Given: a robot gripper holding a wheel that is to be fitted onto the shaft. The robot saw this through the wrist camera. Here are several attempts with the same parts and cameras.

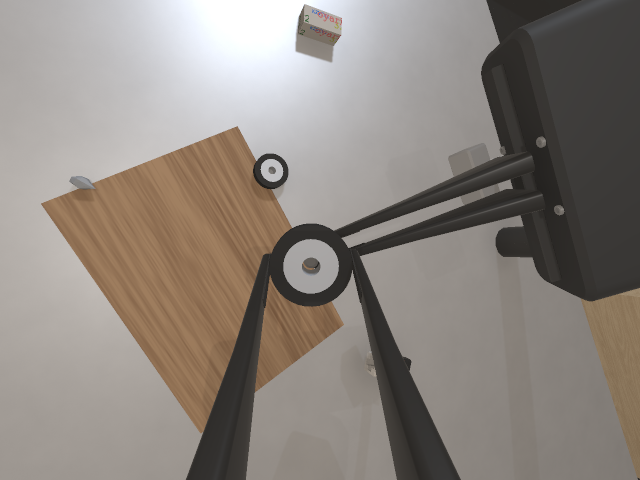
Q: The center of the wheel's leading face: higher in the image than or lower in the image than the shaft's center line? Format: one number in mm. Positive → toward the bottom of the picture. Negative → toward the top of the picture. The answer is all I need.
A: 0
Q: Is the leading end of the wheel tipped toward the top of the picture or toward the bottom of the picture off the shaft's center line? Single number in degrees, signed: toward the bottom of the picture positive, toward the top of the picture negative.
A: 0
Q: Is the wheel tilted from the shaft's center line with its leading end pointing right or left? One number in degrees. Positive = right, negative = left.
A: 0
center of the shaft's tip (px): [310, 261]
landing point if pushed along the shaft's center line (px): [310, 261]

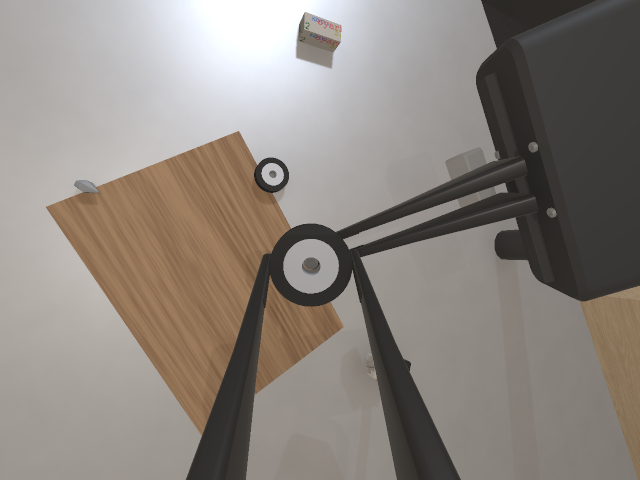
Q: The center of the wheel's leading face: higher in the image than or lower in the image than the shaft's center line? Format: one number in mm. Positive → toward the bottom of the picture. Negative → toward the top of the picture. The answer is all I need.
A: -2
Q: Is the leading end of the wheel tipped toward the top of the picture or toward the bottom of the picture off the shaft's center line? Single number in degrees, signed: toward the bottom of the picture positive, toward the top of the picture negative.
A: 0
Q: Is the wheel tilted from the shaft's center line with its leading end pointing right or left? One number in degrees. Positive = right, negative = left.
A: 0
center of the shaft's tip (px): [311, 262]
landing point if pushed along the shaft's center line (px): [310, 260]

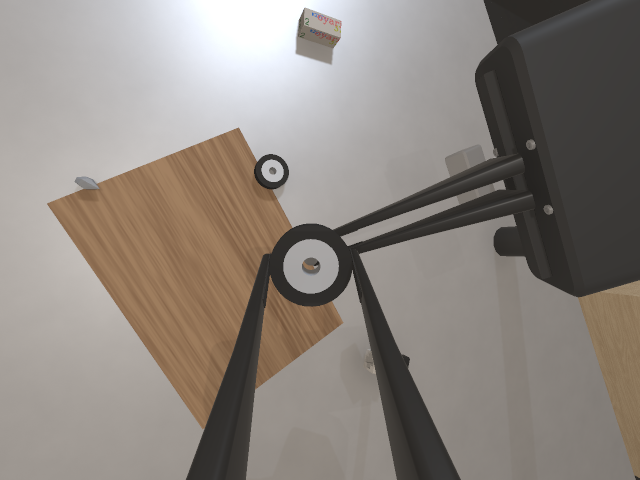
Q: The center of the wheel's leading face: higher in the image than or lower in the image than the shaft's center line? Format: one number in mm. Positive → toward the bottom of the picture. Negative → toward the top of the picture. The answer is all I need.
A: 0
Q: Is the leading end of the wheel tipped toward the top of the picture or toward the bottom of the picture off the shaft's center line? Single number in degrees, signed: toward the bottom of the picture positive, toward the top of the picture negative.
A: 0
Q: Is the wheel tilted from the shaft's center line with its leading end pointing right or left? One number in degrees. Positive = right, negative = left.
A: 0
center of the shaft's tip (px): [310, 259]
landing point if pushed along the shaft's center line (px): [310, 259]

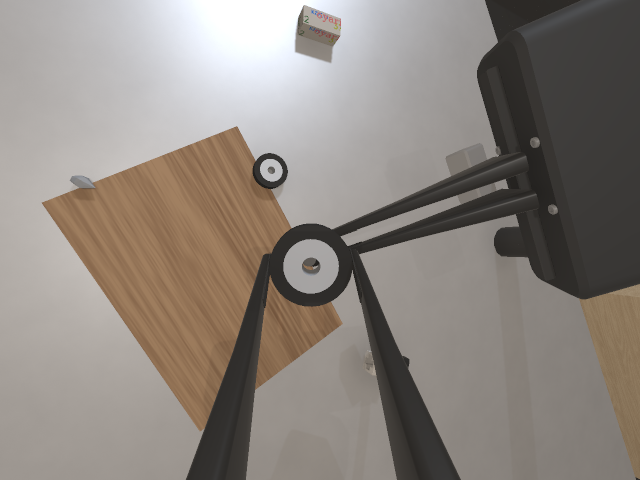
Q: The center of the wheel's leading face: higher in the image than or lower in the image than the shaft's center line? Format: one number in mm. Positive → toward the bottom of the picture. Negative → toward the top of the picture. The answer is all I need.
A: 0
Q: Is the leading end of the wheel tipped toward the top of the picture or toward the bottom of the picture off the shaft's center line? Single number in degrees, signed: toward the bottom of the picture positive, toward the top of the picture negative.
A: 0
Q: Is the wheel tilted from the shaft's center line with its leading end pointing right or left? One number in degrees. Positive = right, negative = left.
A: 0
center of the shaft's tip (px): [308, 259]
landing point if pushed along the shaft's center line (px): [310, 260]

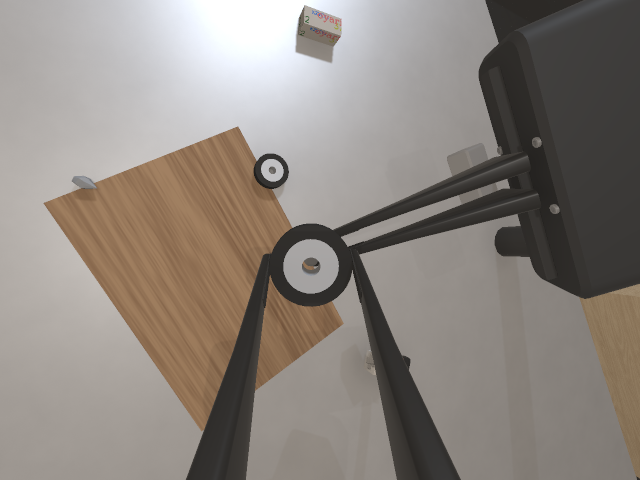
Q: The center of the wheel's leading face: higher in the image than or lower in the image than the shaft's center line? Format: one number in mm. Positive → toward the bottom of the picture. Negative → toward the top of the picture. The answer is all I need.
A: 0
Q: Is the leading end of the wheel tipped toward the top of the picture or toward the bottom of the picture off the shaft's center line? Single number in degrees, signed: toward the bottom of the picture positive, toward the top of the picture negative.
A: 0
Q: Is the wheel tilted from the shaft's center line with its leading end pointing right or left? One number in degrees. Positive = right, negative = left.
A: 0
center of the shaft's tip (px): [310, 259]
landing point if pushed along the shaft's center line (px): [310, 260]

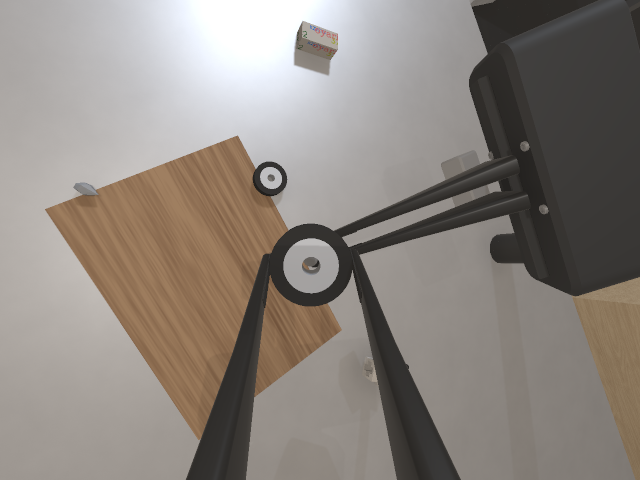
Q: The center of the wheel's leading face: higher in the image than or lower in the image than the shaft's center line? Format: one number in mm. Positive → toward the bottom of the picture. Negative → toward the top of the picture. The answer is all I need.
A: 0
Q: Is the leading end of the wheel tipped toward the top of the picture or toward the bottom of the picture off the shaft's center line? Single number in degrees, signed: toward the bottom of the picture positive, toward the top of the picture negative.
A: 0
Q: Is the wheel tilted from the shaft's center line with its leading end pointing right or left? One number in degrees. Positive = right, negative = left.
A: 0
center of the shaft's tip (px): [310, 259]
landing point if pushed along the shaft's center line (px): [310, 259]

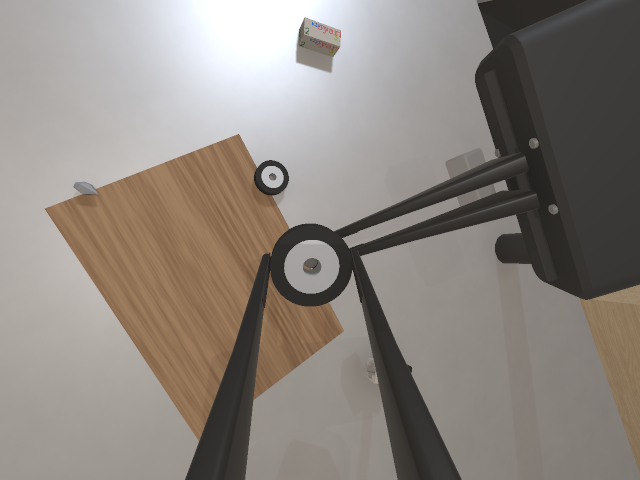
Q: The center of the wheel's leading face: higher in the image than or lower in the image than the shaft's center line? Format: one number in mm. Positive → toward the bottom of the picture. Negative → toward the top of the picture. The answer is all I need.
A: 0
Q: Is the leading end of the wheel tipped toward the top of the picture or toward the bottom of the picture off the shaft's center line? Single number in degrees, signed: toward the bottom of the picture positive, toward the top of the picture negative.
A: -3
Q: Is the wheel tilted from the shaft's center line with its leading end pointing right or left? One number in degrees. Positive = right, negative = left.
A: -5
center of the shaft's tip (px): [310, 261]
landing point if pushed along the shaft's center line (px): [309, 260]
